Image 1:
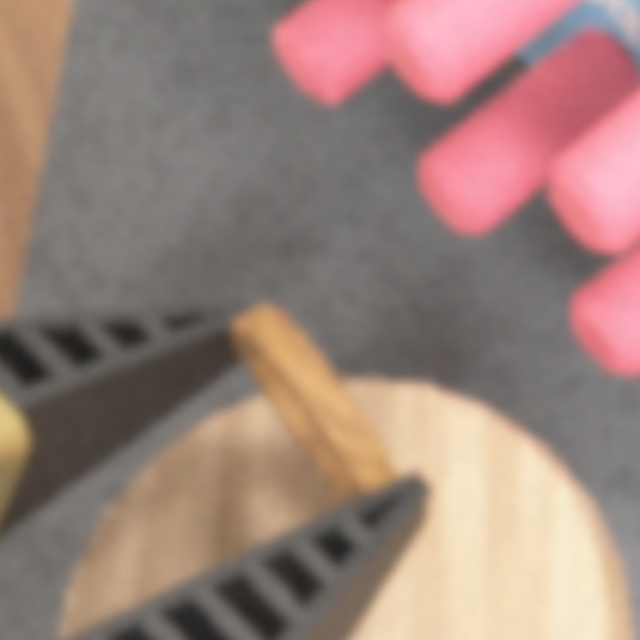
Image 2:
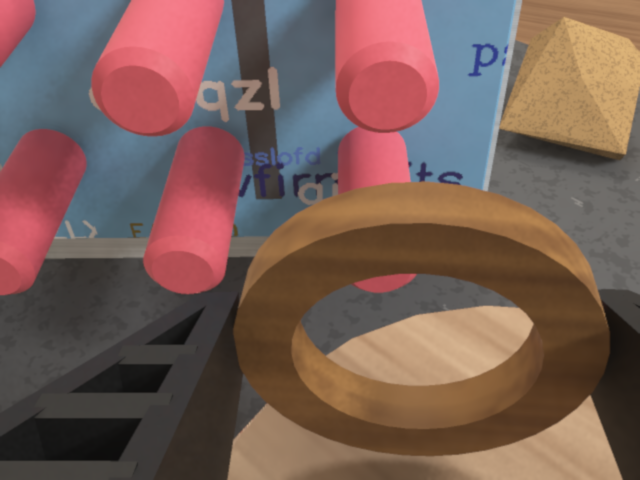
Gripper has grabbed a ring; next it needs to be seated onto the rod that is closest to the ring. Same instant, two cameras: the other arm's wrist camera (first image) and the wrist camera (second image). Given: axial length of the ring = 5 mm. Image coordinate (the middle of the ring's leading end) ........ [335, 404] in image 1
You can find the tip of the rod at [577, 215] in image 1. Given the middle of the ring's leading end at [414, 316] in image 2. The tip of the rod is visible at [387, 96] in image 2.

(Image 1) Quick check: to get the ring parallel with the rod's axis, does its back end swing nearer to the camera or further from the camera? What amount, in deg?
2 degrees nearer
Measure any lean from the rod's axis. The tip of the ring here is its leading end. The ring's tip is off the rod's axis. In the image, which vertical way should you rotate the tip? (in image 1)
Up
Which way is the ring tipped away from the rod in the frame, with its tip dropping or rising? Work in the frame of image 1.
dropping
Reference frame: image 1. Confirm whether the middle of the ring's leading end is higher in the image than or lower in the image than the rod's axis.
Higher
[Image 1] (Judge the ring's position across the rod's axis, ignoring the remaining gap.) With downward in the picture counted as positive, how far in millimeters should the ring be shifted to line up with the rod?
+1.2 mm
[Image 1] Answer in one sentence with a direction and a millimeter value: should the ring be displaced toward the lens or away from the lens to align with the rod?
It should be displaced 2.0 mm away from the lens.
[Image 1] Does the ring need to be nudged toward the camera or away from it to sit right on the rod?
Away from it
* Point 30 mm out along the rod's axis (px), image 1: [422, 343]
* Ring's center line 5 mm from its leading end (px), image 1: [305, 425]
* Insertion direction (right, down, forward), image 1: [0.72, -0.65, 0.24]
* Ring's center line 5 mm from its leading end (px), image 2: [414, 357]
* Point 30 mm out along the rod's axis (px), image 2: [402, 228]
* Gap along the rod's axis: 45.6 mm
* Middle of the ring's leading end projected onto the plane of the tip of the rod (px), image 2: [387, 82]
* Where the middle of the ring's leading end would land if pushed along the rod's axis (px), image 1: [576, 206]
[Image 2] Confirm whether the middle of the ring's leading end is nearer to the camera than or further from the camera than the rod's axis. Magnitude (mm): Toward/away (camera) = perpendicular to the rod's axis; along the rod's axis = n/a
2.3 mm nearer
